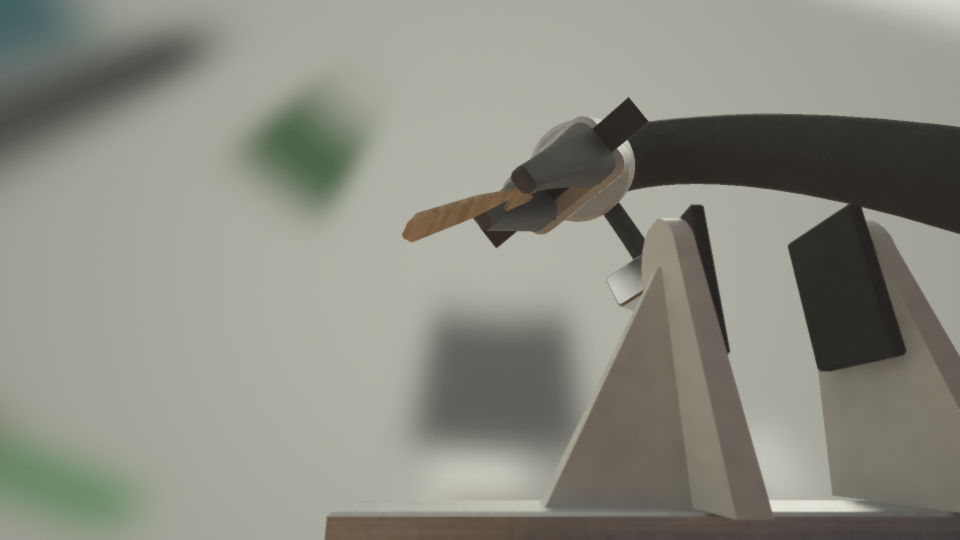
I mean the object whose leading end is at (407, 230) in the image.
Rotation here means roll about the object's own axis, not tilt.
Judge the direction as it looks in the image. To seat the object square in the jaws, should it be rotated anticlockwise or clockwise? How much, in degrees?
Clockwise, 18.5 deg

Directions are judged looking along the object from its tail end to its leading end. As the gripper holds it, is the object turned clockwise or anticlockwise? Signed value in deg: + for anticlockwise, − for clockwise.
-18.5

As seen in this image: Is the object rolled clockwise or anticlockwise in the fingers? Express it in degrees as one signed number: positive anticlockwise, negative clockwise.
18.5

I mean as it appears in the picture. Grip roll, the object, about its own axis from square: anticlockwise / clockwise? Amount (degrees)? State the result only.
Anticlockwise, 18.5 deg
